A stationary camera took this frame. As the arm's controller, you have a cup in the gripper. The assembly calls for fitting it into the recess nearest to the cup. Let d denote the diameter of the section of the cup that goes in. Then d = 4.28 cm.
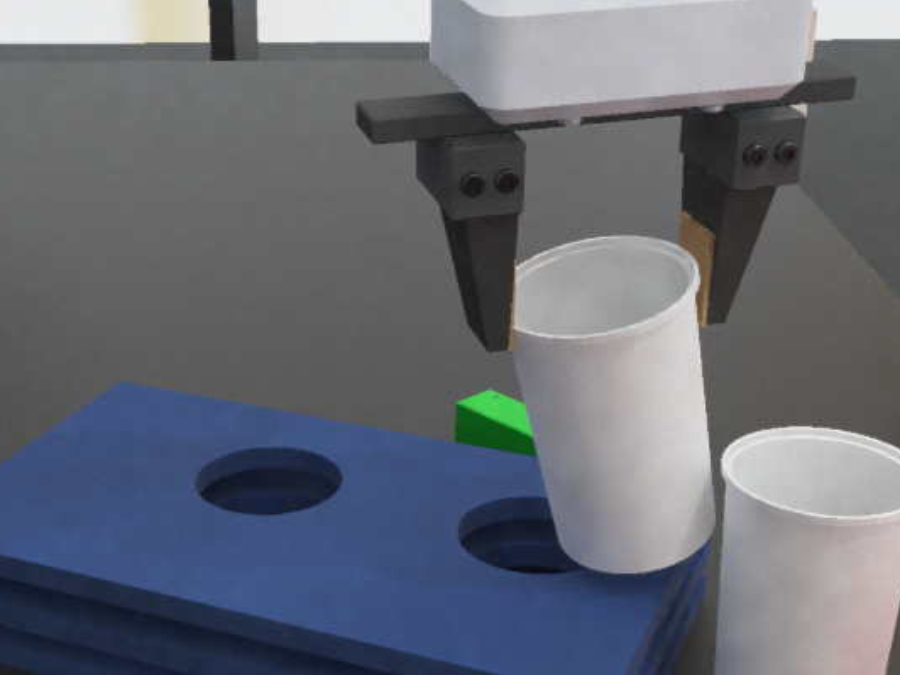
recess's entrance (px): [535, 533]
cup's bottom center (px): [635, 523]
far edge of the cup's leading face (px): [634, 477]
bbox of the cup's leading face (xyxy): [558, 476, 715, 573]
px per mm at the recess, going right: 3.5
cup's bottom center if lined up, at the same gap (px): [537, 498]
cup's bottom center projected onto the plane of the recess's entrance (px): [632, 559]

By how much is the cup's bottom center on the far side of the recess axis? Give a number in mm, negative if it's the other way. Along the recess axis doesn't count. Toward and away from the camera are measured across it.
-10.7

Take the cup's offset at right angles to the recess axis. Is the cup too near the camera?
Yes

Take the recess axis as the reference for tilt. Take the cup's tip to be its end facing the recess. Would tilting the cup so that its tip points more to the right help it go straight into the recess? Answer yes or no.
no

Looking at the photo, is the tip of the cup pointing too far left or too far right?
It's pointing too far right.

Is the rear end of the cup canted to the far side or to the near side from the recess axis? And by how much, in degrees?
9° to the near side

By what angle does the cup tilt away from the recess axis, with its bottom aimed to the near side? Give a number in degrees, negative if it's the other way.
-9
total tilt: 14°
